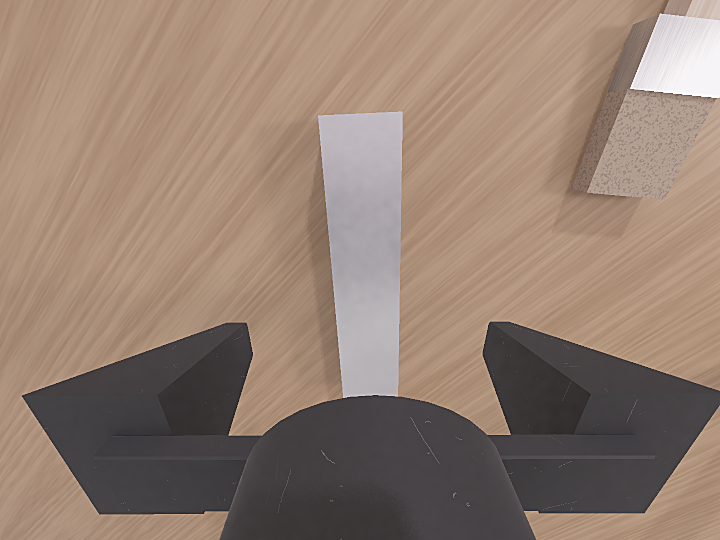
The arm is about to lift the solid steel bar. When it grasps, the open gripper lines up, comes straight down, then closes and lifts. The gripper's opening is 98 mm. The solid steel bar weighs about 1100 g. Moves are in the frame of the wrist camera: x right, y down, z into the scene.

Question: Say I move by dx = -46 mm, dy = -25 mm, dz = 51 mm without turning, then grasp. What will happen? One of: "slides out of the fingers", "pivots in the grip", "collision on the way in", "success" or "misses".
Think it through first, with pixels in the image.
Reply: Open fingertips: (204, 275) and (370, 275)
Their height above the table: 6 mm
Way in: a finger hits the solid steel bar at (371, 278).
Answer: collision on the way in
